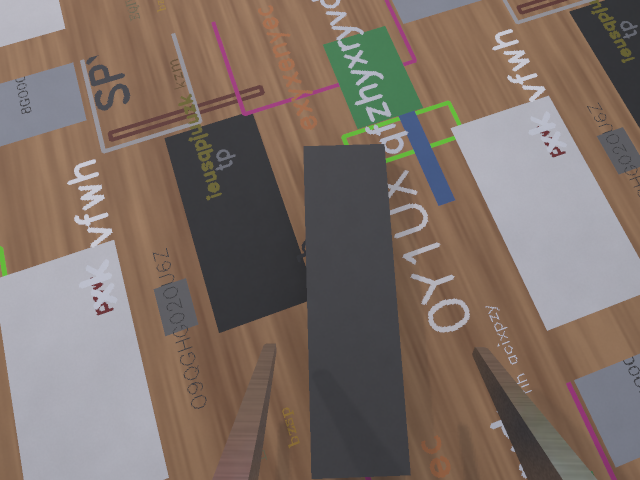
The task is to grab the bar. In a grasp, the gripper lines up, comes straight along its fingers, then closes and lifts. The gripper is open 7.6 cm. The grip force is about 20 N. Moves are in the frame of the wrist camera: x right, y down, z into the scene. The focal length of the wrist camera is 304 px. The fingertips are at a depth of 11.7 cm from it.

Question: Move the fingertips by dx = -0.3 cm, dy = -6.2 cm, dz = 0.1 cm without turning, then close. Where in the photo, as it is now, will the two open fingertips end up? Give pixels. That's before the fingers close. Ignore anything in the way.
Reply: [269, 186] and [465, 189]

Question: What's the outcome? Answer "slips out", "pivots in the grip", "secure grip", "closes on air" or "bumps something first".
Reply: closes on air

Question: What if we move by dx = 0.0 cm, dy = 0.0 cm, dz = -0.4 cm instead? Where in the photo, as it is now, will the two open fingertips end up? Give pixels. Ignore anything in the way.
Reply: [274, 350] and [478, 354]

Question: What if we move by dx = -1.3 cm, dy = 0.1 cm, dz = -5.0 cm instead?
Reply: [187, 430] and [528, 436]

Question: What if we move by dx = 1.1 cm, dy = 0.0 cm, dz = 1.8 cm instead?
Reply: [307, 333] and [478, 336]

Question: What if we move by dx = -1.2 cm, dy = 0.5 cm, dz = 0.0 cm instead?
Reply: [245, 359] and [442, 362]
